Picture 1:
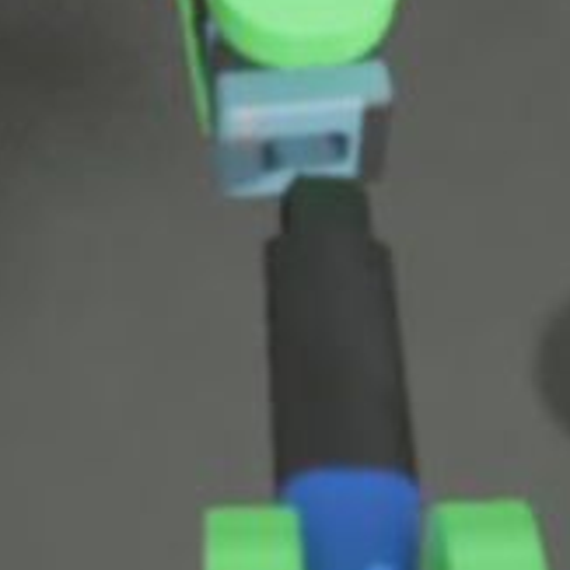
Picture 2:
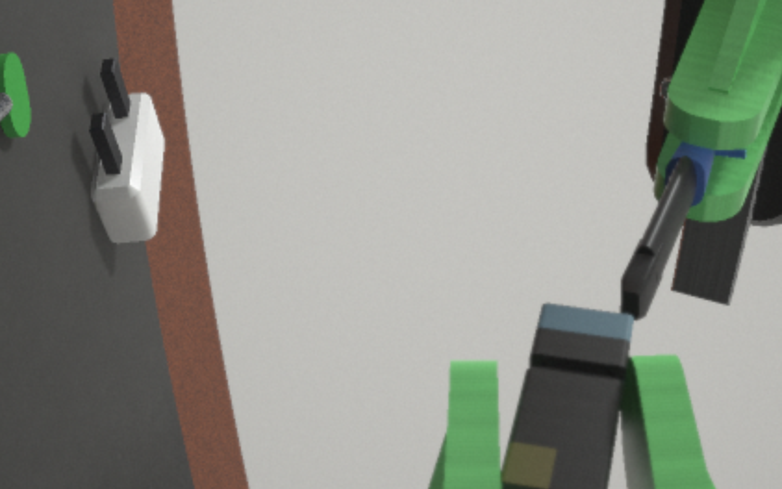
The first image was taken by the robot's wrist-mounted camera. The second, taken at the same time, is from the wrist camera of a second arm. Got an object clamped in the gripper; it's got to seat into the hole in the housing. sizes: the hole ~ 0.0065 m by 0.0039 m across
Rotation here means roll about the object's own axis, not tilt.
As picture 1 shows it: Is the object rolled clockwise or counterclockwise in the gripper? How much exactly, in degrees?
6° clockwise

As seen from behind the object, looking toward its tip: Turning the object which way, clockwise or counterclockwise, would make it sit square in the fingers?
counterclockwise

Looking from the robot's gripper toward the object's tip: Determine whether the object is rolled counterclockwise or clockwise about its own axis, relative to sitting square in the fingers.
clockwise

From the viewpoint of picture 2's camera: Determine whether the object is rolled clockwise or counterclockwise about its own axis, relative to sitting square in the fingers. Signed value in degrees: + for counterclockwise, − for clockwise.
+6
